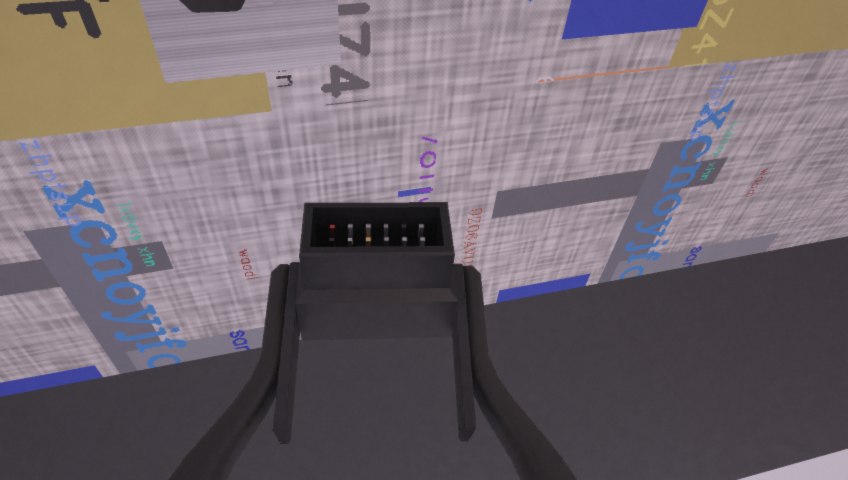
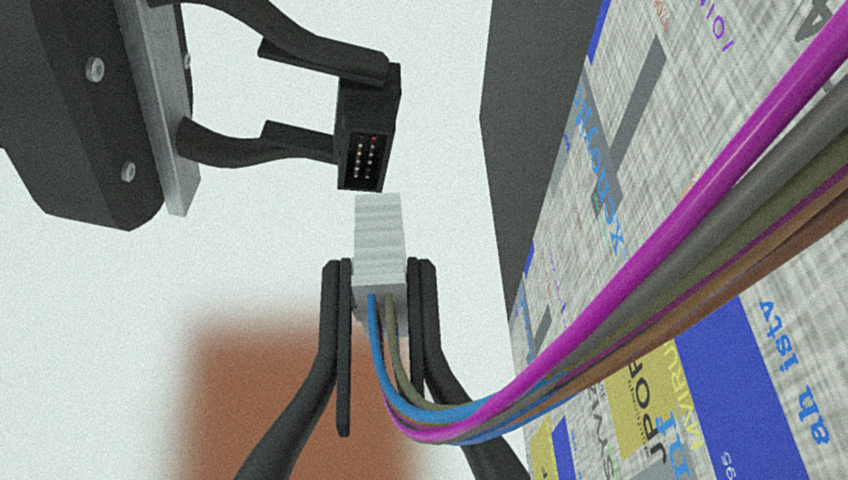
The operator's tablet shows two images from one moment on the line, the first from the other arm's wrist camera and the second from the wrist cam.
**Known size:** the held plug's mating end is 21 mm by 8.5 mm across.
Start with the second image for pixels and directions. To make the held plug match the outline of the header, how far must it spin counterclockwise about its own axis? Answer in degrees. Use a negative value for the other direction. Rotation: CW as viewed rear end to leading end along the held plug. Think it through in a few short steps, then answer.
Across its leading end, its midline runs from (361, 225) to (403, 222)
Matched to the header, that would run from (361, 222) to (403, 225)
So it's rolled about 13° counterclockwise
Answer: -13
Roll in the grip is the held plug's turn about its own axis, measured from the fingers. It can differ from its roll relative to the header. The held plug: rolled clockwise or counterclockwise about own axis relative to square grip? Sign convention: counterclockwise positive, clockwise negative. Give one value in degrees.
5
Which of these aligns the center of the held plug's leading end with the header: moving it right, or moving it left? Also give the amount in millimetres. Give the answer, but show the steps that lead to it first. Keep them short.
Leading end at (382, 224), header at (364, 162)
Gap along the axis ≈ 29.3 mm
Pushed straight in, it lands at (380, 118)
Its miss has a component of 16.3 px right
Scale that way ≈ 4.17 px/mm
Offset = 16.3 / 4.17 = 3.9 mm
Answer: 3.9 mm left
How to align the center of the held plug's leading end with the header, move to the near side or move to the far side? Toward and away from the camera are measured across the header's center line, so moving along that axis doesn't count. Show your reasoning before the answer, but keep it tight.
The second image: leading end at (382, 224), header at (364, 162)
The first image: leading end at (253, 56), header at (377, 226)
Let g be the gap along the axis, d the offset away from the second image's camera, and s the offset to the right in the second image
s ≈ 3.9 mm
In the second image it looks 12.3 mm out along the axis: 0.76 g + 0.65 d - 0.01 s = 12.3
In the first image it looks -15.9 mm across the axis (right is positive): 0.99 d - 0.14 s = -15.9
Solving: g = 29.5 mm, d = -15.5 mm
Answer: Far side
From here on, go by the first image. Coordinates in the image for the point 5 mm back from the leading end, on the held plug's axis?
(246, 19)
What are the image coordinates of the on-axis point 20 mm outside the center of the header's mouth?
(377, 127)
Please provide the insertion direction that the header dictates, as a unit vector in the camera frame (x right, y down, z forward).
[-0.06, 0.66, 0.75]
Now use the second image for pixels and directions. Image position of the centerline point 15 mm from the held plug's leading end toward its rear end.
(383, 289)
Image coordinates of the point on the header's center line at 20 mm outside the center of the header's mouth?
(364, 228)
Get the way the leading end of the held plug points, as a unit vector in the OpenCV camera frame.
[-0.05, -0.84, 0.53]
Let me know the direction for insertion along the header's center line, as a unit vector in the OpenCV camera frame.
[-0.05, -0.85, 0.53]
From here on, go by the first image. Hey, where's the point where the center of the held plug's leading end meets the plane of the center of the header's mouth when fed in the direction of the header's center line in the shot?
(280, 218)
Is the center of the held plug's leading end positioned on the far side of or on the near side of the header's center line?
Far side
